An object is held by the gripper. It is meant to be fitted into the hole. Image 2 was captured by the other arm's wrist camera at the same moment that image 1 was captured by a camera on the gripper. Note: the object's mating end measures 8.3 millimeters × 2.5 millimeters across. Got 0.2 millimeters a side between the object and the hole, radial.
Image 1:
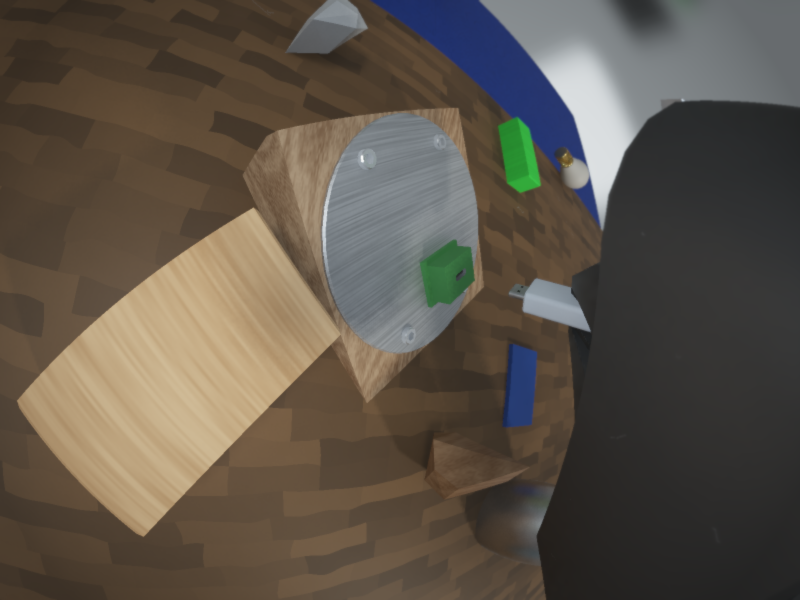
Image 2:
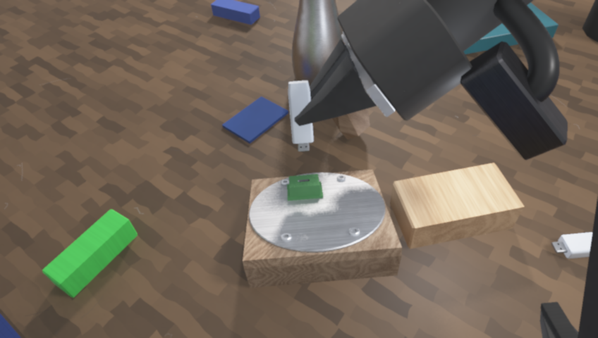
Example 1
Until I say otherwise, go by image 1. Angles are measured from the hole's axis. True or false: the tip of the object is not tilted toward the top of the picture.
False
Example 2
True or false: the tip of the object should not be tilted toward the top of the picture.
True
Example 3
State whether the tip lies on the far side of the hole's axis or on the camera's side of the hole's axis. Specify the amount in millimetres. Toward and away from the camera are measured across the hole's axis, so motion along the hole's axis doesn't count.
0.3 mm to the camera's side
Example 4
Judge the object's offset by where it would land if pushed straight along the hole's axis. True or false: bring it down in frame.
False
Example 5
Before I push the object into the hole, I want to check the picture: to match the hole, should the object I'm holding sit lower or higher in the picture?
higher
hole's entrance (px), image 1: (461, 274)
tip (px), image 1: (512, 289)
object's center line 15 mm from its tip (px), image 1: (549, 300)
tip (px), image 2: (303, 150)
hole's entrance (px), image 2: (303, 180)
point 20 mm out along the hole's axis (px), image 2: (301, 156)
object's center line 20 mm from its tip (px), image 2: (301, 123)
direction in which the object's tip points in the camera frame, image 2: [0.08, 0.92, 0.38]
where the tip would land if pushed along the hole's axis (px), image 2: (306, 178)
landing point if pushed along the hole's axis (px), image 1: (459, 281)
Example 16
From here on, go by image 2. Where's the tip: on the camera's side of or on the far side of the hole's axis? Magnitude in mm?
2.4 mm to the far side
